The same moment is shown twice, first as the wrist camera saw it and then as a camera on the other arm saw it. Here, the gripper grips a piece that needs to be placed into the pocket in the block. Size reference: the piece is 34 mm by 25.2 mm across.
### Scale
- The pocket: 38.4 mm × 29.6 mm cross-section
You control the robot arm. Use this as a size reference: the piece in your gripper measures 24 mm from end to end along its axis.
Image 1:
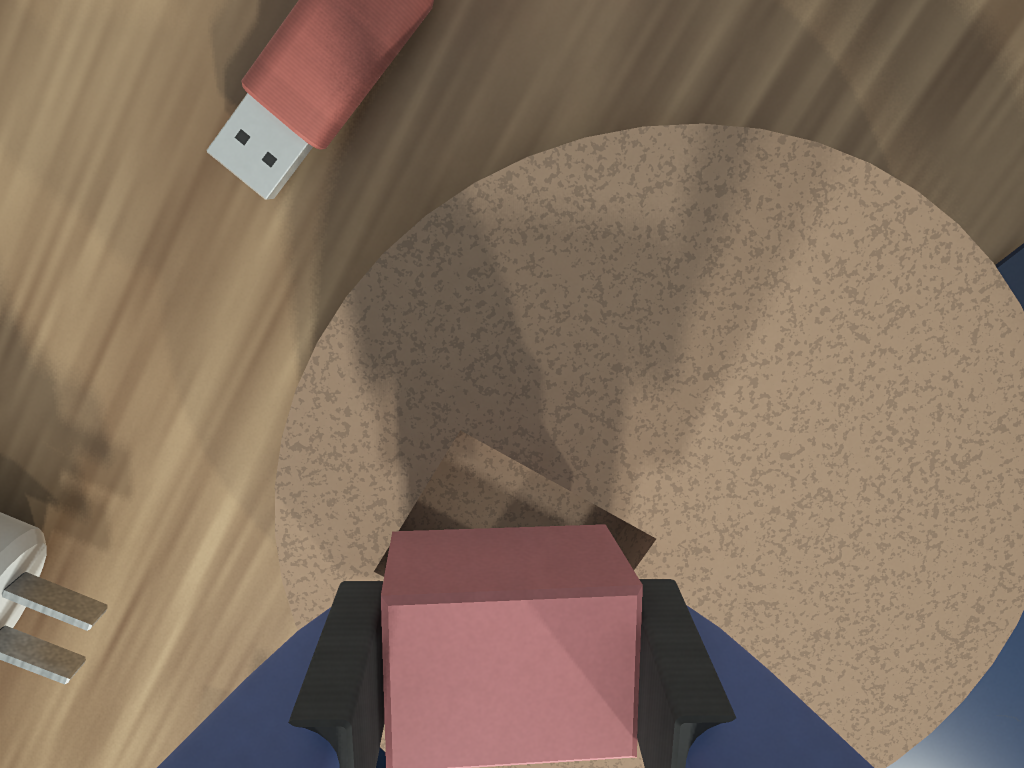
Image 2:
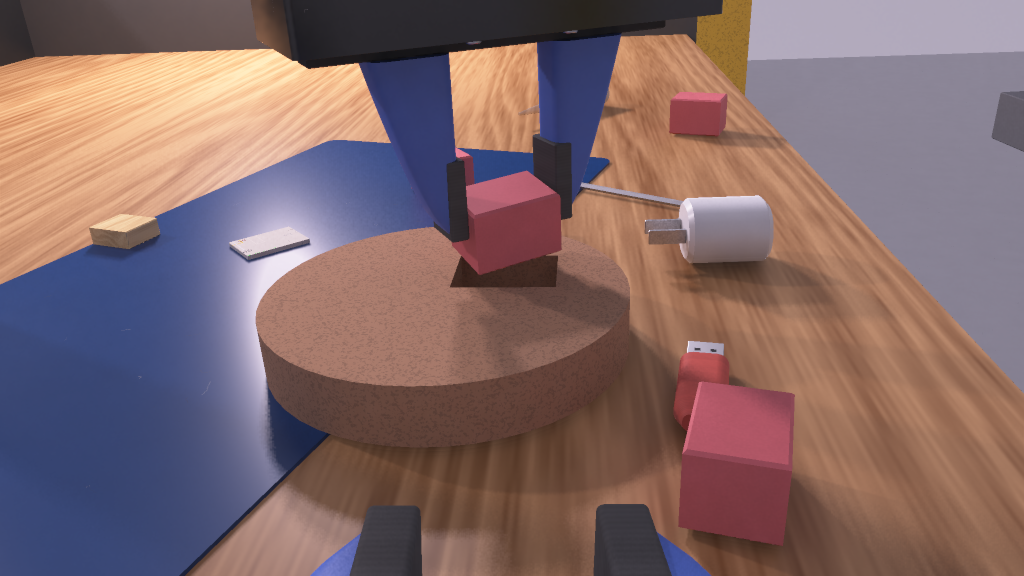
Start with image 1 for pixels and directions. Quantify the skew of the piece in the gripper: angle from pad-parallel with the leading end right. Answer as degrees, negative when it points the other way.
-4

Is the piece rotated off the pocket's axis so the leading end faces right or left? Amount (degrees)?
4° left

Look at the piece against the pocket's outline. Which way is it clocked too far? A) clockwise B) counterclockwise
B

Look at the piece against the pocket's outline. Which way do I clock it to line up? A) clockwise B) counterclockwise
A

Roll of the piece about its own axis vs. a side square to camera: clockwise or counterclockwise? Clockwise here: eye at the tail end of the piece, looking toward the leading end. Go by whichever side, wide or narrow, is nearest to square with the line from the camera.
clockwise

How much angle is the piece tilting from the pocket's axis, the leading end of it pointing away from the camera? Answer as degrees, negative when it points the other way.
6

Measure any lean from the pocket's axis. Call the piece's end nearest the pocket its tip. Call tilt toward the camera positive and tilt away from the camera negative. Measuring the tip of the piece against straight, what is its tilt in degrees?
-6°

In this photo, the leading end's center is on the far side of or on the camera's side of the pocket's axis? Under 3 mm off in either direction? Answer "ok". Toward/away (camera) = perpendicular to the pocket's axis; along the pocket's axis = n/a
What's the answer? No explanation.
far side

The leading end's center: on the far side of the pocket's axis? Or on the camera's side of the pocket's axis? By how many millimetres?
4.3 mm to the far side
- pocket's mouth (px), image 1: (514, 555)
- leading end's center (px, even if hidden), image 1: (499, 599)
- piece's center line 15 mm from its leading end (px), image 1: (508, 647)
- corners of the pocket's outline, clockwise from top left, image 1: (460, 430), (656, 538), (564, 668), (373, 571)
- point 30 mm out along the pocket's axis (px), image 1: (521, 669)
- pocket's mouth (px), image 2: (505, 270)
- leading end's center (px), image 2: (506, 249)
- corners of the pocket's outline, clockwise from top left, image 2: (460, 256), (558, 255), (555, 287), (449, 287)
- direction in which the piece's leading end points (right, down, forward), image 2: [0.06, 0.85, 0.53]
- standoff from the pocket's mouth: 6.5 mm
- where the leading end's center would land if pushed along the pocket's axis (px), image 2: (507, 265)
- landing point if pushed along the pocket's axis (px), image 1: (499, 578)

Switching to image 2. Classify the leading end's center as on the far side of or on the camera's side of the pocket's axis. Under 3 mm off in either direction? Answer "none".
far side

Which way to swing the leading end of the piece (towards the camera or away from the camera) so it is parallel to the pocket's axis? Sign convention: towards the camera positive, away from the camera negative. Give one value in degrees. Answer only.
7

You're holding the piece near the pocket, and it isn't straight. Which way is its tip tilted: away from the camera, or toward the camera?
away
